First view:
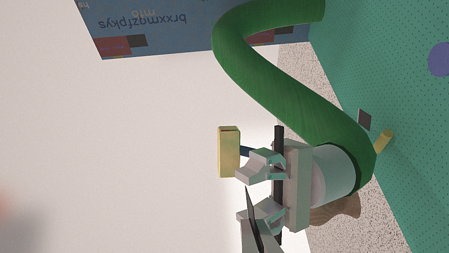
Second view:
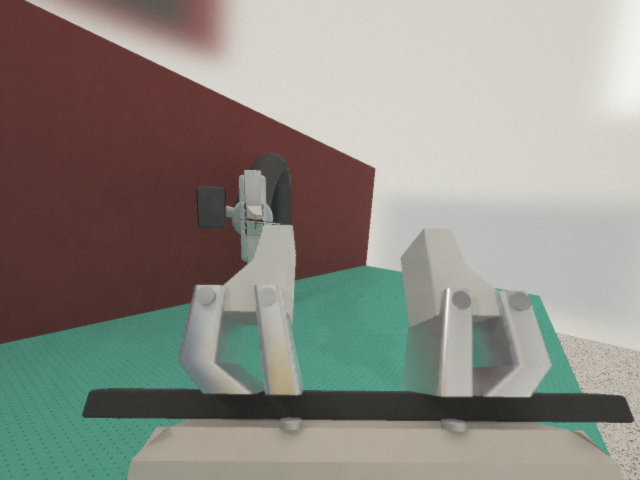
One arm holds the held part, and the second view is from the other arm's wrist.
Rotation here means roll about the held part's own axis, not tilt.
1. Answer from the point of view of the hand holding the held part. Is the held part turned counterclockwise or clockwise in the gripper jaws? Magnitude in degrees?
counterclockwise, 6.1°
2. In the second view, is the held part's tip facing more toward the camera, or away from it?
toward
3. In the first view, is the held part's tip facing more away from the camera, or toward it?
away
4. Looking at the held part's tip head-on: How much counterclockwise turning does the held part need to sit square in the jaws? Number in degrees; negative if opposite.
6.1
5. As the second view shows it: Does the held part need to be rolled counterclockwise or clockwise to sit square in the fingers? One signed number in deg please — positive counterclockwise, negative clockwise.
6.1
